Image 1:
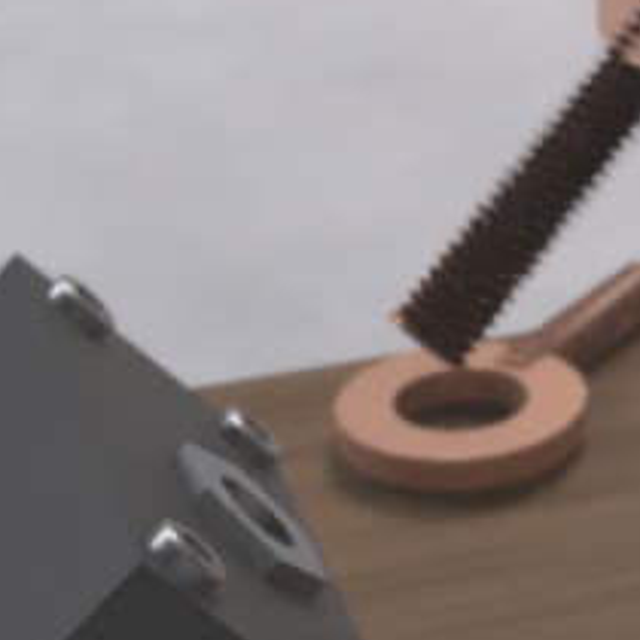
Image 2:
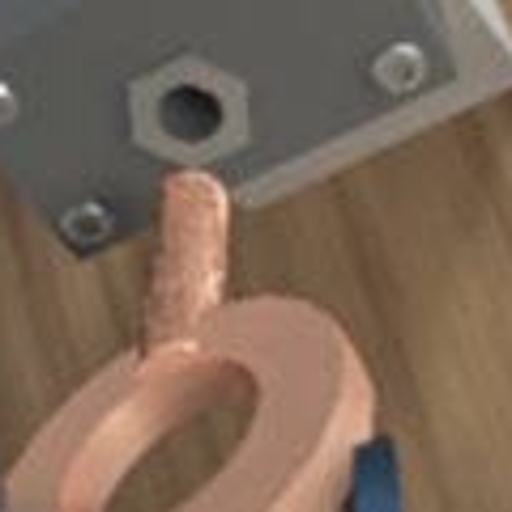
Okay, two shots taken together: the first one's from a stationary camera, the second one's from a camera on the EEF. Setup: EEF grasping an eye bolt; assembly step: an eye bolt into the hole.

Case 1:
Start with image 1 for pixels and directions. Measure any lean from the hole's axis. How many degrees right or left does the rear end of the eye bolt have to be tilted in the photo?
6.3° right.

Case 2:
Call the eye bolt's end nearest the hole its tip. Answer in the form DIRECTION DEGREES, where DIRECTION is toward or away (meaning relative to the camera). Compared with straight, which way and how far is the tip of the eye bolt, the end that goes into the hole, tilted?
toward 2.5

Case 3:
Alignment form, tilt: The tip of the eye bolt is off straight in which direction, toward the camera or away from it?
The tip is off straight by 2.5° toward the camera.

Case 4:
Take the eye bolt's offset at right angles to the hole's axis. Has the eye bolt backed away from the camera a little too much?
Yes
